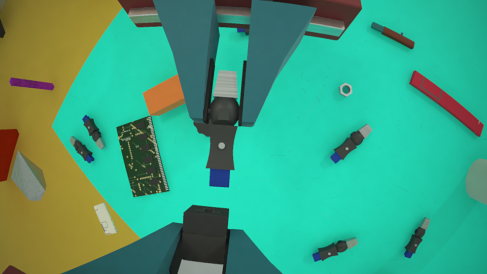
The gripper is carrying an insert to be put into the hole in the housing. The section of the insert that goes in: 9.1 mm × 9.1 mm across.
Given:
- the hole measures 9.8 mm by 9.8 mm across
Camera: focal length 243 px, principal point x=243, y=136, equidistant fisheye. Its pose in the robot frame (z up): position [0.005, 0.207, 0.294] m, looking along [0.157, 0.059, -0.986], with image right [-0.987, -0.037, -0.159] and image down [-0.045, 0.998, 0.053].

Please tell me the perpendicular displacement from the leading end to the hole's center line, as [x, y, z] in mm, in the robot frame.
[4.6, -0.1, 0.0]
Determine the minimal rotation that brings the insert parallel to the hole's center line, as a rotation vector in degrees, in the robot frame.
[6, 0, 0]
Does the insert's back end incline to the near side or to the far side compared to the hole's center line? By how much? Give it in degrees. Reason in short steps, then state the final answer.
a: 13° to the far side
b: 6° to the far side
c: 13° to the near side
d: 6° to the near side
Leading end at x=219, y=185
50 mm back along its center line: x=226, y=79
If it were straight, that would be at x=228, y=83
The difference has a component of 3.4 px to the near side
At about 0.67 px/mm, that's 3.4 / 0.67 = 5.1 mm
Its back end leans asin(5.1 / 50) = 6° that way, so its leading end points to the far side
=> d
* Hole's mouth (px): x=208, y=210
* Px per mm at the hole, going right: 2.1
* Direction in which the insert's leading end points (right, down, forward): [-0.07, 1.00, 0.00]
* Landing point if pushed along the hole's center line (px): x=217, y=211
